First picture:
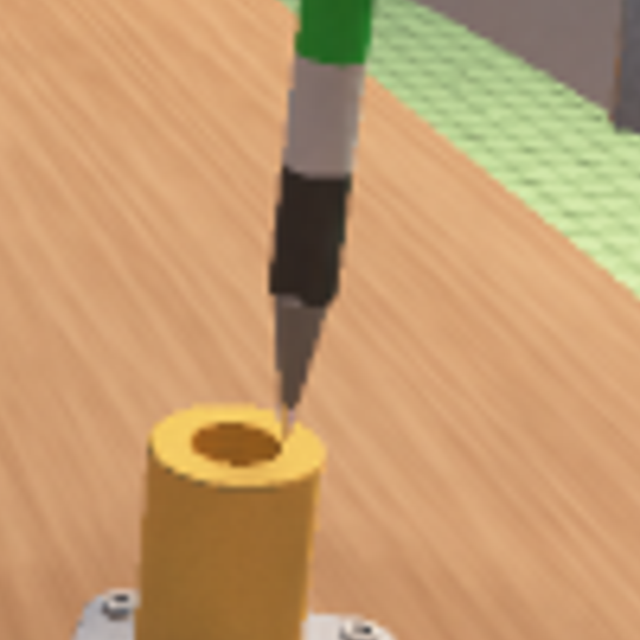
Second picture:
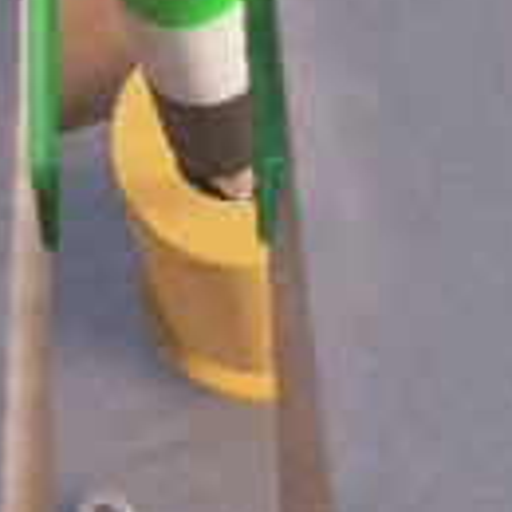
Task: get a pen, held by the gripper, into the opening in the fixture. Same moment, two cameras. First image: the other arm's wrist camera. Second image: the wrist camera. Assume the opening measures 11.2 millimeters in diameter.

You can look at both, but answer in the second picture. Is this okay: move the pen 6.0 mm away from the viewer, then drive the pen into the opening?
Yes. It's already straight, so go ahead.
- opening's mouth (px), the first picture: [236, 443]
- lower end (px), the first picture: [284, 439]
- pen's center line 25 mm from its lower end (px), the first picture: [307, 250]
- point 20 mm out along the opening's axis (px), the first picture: [249, 293]
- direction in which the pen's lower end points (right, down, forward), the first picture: [-0.12, 0.90, 0.43]
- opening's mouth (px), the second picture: [235, 135]
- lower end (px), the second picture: [241, 199]
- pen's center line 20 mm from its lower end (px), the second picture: [221, 120]
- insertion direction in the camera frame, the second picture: [0.13, 0.47, 0.87]
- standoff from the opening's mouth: 2.2 mm
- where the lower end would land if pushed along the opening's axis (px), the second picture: [242, 207]
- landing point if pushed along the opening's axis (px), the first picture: [283, 455]
